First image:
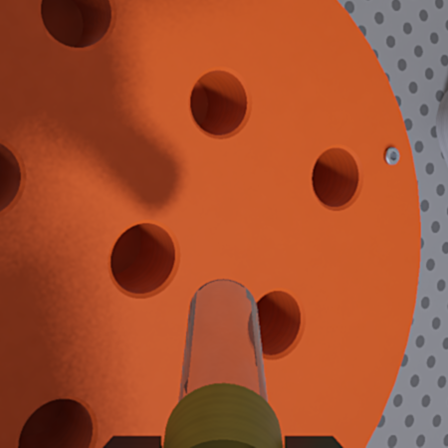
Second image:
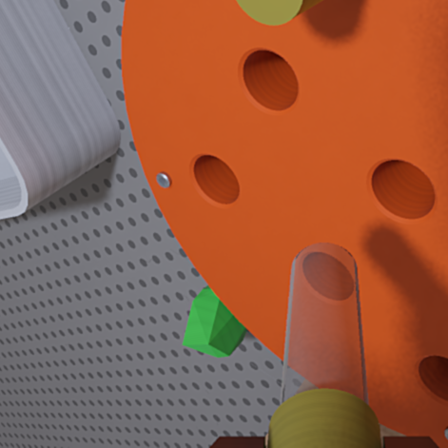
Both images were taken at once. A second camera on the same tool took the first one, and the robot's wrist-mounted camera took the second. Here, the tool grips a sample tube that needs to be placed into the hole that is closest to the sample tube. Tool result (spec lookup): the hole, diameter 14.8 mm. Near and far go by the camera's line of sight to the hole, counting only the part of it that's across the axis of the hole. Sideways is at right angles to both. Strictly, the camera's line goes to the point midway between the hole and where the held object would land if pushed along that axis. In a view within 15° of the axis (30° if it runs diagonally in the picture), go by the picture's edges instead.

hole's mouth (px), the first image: [145, 258]
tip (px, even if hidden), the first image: [223, 309]
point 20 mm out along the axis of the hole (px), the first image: [186, 278]
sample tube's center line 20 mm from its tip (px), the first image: [223, 370]
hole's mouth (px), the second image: [400, 192]
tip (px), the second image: [324, 268]
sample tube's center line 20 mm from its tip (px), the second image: [324, 346]
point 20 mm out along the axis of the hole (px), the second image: [359, 246]
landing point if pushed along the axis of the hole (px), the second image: [395, 178]
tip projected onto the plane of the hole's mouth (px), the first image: [151, 273]
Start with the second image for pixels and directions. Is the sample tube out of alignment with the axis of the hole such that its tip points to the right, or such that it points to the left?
left
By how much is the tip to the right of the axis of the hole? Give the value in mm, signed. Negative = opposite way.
-2.6
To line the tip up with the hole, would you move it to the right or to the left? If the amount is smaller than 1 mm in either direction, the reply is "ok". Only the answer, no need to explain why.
right
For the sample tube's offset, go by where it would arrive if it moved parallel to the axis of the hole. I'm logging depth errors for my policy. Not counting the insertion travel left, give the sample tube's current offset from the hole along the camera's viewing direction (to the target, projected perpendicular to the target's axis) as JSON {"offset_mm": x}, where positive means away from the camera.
{"offset_mm": -2.1}
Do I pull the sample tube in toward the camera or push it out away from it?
Push it out away from the camera, 2.1 mm.
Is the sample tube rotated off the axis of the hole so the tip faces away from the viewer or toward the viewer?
away
